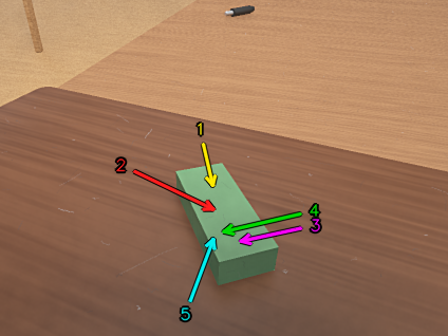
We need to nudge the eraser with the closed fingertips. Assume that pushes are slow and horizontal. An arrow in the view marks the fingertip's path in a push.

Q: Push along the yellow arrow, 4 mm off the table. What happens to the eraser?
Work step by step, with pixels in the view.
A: The push goes from (203, 144) to (212, 185).
In the view, it goes mostly down.
The center of mass is at (220, 215).
The push's line passes through the center of mass.
Pushing down, through the center of mass, slides it with almost no turn.
Answer: It slides along with almost no turn.
